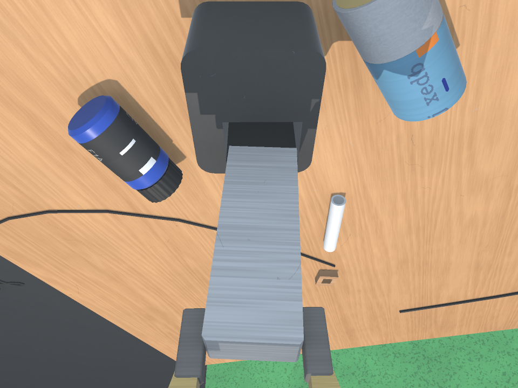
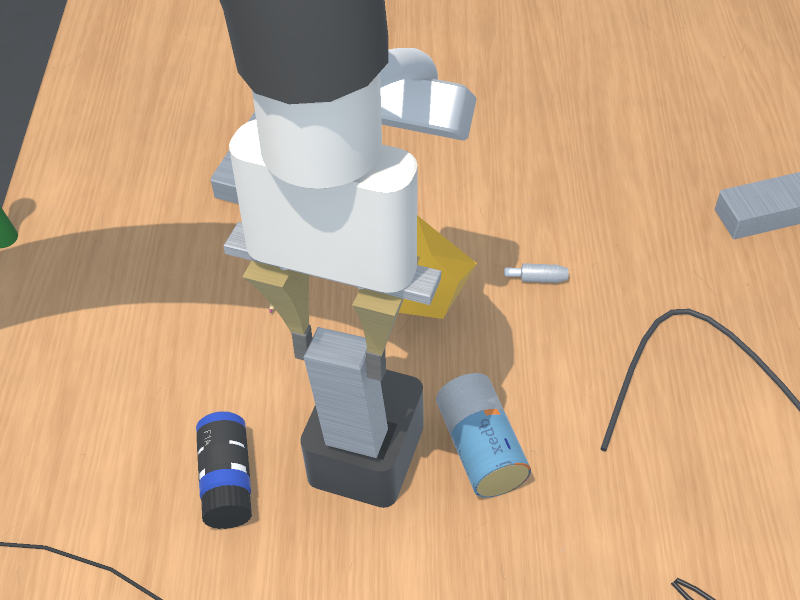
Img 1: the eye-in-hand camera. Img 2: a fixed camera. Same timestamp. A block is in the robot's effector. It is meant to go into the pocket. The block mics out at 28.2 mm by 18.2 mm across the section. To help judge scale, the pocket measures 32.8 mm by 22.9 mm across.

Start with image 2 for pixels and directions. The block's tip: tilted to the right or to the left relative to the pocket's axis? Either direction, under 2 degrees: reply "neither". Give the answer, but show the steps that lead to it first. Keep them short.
Tip at (357, 437)
50 mm back along its center line: (345, 383)
If it were straight, that would be at (351, 384)
The difference has a component of 5.4 px to the left
At about 2.07 px/mm, that's 5.4 / 2.07 = 2.6 mm
Its rear end leans asin(2.6 / 50) = 3° that way, so its tip points to the right
Answer: right
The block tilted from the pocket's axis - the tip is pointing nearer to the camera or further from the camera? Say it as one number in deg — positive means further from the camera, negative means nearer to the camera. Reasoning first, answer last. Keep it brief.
If it were straight, the block would be seen about 31° from end-on
It's seen about 32° from end-on
Its rear end leans 32 - 31 = 1° further from the camera, so its tip points nearer to the camera
Answer: -1
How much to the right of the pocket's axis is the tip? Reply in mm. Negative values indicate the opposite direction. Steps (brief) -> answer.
Tip at (357, 437), pocket at (361, 433)
Gap along the axis ≈ 5.0 mm
Pushed straight in, it lands at (357, 442)
Its miss has a component of 4.4 px to the left
Scale that way ≈ 1.9 px/mm
Offset = 4.4 / 1.9 = 2.3 mm
Answer: -2.3
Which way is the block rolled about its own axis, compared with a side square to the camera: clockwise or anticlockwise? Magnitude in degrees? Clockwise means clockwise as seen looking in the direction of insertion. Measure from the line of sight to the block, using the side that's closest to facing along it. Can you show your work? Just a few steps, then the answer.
Across its tip, its midline runs from (333, 432) to (380, 443)
Square to the camera, that would run from (332, 443) to (381, 432)
So it's rolled about 30° clockwise
Answer: clockwise, 30 degrees
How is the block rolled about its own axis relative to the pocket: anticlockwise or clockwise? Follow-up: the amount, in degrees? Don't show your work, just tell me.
0 degrees
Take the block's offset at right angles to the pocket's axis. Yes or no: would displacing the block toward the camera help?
No
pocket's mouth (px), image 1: (262, 143)
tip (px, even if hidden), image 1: (262, 161)
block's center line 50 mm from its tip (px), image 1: (257, 261)
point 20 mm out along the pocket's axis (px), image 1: (263, 176)
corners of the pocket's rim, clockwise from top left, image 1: (222, 122), (302, 121), (297, 162), (226, 162)
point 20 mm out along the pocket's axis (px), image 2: (359, 413)
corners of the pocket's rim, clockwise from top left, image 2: (339, 407), (397, 423), (383, 459), (324, 443)
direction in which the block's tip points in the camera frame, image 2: [0.08, 0.62, 0.78]
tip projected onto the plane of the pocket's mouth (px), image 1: (262, 153)
